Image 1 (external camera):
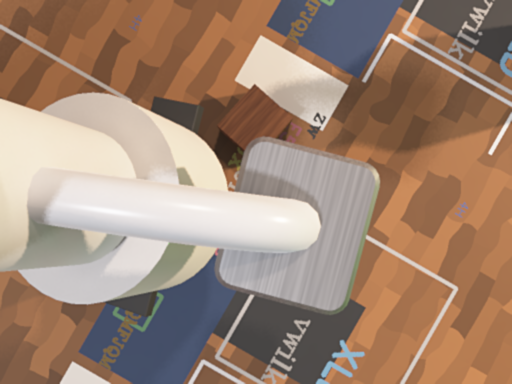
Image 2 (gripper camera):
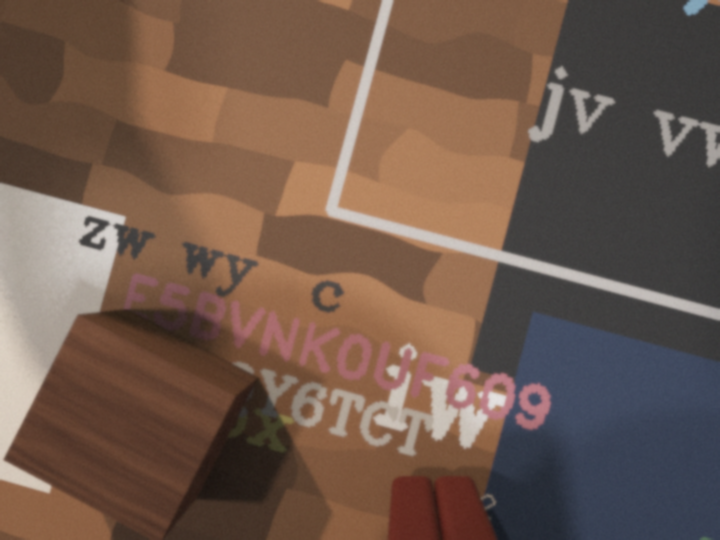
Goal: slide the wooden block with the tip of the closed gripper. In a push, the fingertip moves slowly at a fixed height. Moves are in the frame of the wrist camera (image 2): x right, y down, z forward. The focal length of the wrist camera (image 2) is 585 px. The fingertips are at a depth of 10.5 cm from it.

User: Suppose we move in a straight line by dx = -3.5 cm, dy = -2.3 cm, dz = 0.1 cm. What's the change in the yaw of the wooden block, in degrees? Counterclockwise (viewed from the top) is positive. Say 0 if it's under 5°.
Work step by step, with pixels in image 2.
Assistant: The push goes from [432, 502] to [239, 373].
In image 2, it goes mostly left.
The center of mass is at [141, 414]. Projected to the push's height, it's at [153, 408].
The push's line passes above the center of mass.
Pushing left, above the center of mass, turns it counterclockwise.
Answer: 24
